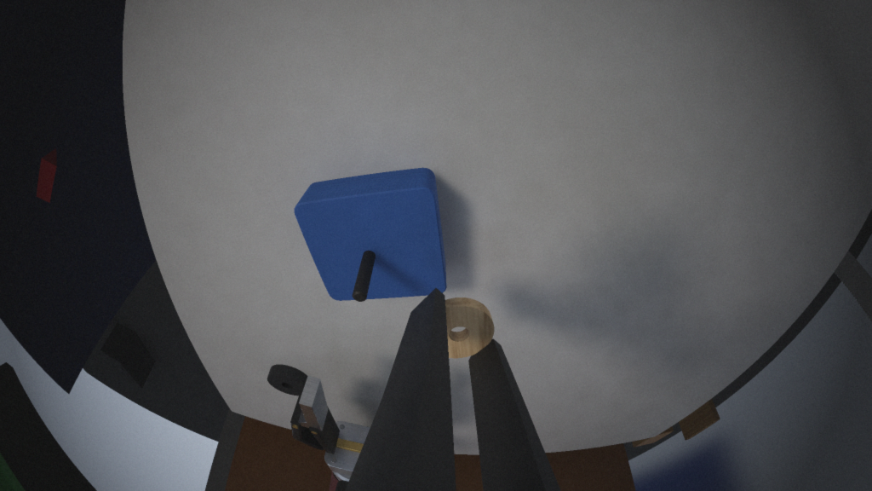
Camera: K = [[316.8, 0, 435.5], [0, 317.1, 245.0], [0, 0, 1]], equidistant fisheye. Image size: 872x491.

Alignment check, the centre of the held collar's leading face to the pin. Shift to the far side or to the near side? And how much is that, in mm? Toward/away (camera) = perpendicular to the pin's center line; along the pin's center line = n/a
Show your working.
Leading end at x=457, y=324, pin at x=359, y=298
Gap along the axis ≈ 3.7 mm
Pushed straight on, it lands at x=457, y=317
Its miss has a component of 12.0 px to the far side
Scale that way ≈ 1.54 px/mm
Offset = 12.0 / 1.54 = 7.8 mm
Answer: 7.8 mm to the near side
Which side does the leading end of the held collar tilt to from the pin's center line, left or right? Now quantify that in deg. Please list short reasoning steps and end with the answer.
Leading end at x=457, y=324
10 mm back along its center line: x=460, y=340
If it were straight, that would be at x=458, y=343
The difference has a component of 0.5 px right
At about 2.42 px/mm, that's 0.5 / 2.42 = 0.2 mm
Its back end leans asin(0.2 / 10) = 1° that way, so its leading end points left
Answer: 1 deg left
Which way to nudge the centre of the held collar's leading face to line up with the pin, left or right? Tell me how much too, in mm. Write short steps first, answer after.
Leading end at x=457, y=324, pin at x=359, y=298
Gap along the axis ≈ 3.7 mm
Pushed straight on, it lands at x=457, y=317
Its miss has a component of 100.1 px right
Scale that way ≈ 2.36 px/mm
Offset = 100.1 / 2.36 = 42.4 mm
Answer: 42.4 mm left
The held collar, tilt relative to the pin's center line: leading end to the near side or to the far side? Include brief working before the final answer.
Leading end at x=457, y=324
10 mm back along its center line: x=460, y=340
If it were straight, that would be at x=458, y=343
The difference has a component of 2.6 px to the near side
At about 1.45 px/mm, that's 2.6 / 1.45 = 1.8 mm
Its back end leans asin(1.8 / 10) = 10° that way, so its leading end points to the far side
Answer: far side
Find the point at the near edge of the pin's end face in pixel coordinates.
x=358, y=294
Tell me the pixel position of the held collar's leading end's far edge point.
x=453, y=348
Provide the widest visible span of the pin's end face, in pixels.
11
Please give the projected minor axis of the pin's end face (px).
7
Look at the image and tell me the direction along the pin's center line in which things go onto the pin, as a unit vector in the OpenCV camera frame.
[0.00, -0.61, 0.79]
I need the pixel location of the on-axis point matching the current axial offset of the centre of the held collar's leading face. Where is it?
x=357, y=304
